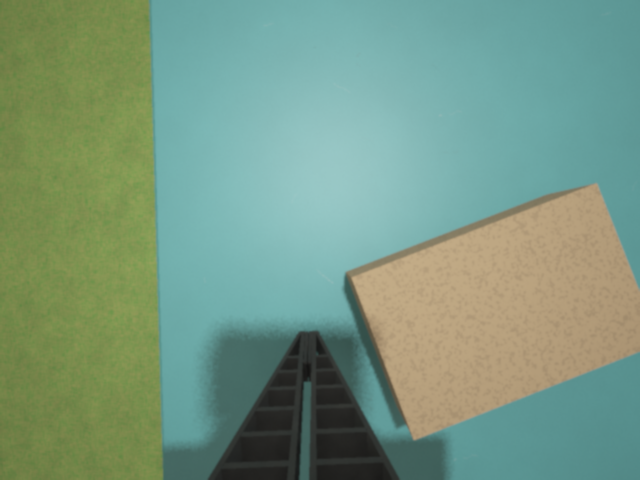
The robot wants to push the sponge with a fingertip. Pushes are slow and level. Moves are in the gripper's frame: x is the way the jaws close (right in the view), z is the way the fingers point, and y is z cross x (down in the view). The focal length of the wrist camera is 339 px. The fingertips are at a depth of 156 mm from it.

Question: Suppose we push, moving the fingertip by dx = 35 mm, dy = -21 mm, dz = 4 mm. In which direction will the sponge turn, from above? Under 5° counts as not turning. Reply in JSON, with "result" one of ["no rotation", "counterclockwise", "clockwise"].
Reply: {"result": "clockwise"}
